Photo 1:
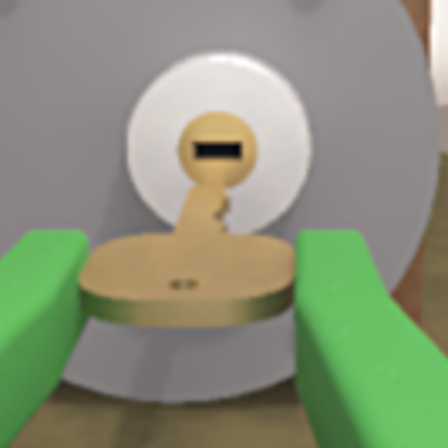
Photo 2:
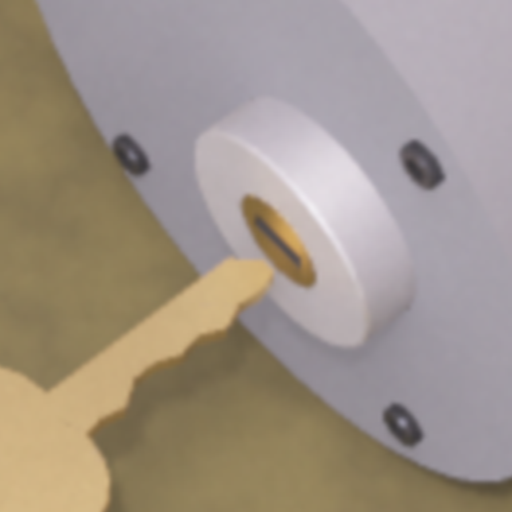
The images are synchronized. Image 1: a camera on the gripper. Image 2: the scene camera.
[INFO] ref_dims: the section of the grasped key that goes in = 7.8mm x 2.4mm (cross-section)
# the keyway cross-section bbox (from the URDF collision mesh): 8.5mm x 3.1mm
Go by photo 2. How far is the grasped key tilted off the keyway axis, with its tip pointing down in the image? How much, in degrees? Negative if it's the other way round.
0

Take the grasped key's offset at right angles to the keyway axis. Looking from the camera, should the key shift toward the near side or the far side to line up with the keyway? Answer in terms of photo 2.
Near side

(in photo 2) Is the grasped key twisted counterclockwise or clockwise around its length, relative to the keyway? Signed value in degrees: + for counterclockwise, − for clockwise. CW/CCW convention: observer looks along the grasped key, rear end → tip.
1

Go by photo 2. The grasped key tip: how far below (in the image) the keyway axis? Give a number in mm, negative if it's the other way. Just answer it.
2.0
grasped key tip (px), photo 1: (214, 189)
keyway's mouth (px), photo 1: (217, 150)
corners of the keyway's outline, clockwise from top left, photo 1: (192, 141), (242, 141), (242, 159), (193, 159)
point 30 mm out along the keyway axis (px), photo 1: (203, 196)
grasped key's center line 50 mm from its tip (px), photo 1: (186, 287)
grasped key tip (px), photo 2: (267, 270)
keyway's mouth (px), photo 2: (278, 241)
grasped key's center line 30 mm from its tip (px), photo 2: (77, 413)
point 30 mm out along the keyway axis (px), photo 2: (86, 385)
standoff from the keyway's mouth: 1.2 mm
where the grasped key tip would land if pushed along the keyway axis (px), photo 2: (275, 265)
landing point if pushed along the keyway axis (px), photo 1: (215, 187)
